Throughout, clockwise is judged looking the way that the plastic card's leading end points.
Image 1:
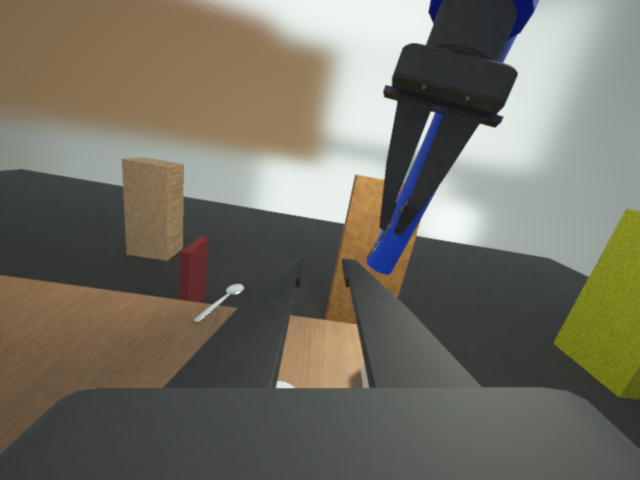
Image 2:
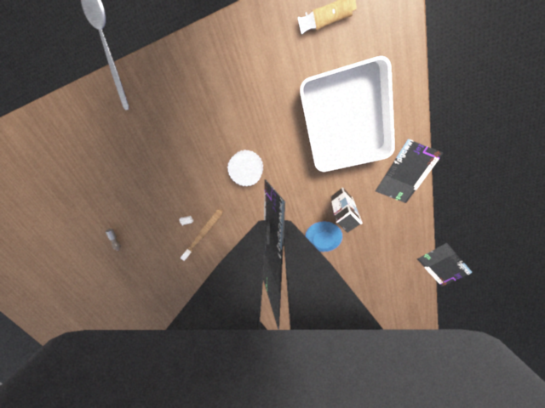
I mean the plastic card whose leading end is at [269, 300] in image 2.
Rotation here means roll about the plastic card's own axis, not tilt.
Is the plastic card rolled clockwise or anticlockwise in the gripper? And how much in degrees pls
Anticlockwise, 13 deg
